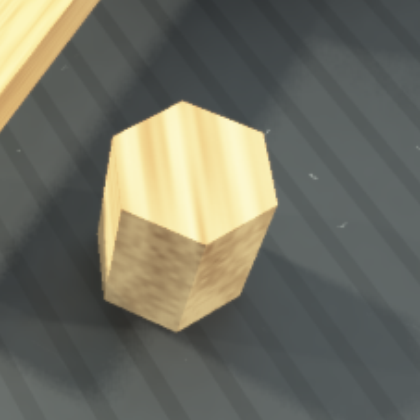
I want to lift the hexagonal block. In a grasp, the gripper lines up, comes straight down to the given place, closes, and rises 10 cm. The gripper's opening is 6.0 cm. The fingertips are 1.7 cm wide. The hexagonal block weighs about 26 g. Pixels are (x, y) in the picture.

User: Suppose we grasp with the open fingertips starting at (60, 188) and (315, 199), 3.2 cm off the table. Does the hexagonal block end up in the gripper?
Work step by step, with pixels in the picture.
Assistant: Way in: clear.
The fingers overlap it by 0.8 cm from their tips.
Width at the pads: 3.6 cm
Once gripped, the pads press on it head-on.
Weight: about 26 g
Center of mass: (179, 220), 0.1 cm horizontally from the middle of where it's gripped
The pads can hold that.
Answer: Yes.
